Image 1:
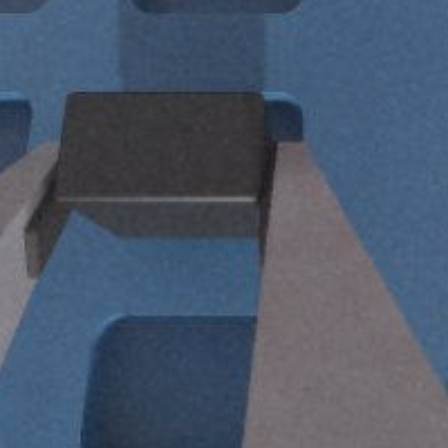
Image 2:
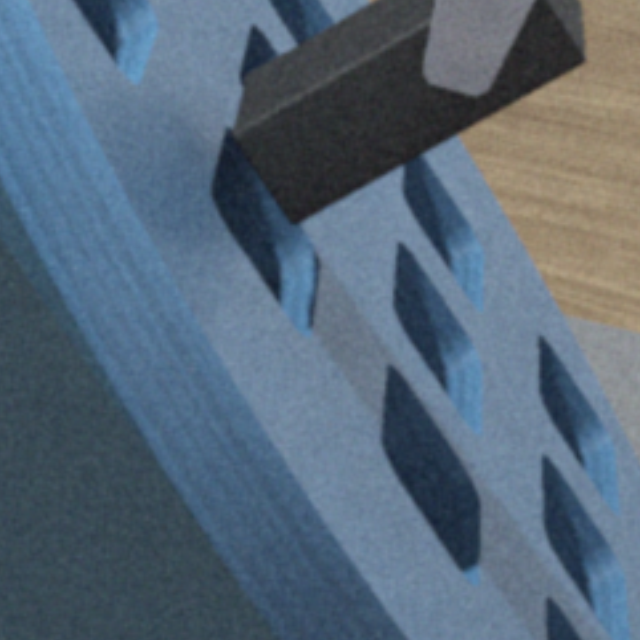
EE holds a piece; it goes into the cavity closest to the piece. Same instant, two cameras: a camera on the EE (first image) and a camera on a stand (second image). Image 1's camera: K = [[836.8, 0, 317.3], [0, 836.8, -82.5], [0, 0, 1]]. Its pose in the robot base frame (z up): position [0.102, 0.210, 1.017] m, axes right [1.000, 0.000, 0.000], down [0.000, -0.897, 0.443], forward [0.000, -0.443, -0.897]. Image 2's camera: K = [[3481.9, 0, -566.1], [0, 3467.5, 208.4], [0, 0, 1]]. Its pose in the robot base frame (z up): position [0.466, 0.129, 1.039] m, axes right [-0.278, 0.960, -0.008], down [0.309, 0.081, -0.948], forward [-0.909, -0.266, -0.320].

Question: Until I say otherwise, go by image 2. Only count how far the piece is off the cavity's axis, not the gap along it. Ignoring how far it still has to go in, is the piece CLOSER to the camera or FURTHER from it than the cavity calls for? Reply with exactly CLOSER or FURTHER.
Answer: CLOSER
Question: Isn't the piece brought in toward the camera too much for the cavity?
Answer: Yes
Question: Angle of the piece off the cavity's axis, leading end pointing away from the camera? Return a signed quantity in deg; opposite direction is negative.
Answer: 0
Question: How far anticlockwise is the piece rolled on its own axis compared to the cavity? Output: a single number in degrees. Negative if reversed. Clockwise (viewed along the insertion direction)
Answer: 0
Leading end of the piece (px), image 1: x=199, y=195
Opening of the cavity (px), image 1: x=207, y=151
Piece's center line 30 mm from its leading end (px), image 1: x=168, y=154
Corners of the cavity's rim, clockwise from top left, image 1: x=118, y=91, x=303, y=91, x=302, y=215, x=104, y=215
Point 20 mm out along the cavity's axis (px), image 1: x=191, y=121
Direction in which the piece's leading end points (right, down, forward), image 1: [0.00, 0.46, 0.89]
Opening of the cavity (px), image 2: x=267, y=229
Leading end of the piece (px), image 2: x=267, y=150
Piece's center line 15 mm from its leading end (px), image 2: x=385, y=82
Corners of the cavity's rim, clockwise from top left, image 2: x=228, y=117, x=322, y=256, x=309, y=349, x=207, y=199
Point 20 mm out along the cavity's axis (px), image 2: x=424, y=140
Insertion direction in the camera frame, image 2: [-0.77, 0.49, 0.40]
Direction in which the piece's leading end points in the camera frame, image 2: [-0.77, 0.49, 0.40]
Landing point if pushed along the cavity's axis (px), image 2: x=229, y=172
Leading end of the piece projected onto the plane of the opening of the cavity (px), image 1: x=203, y=201
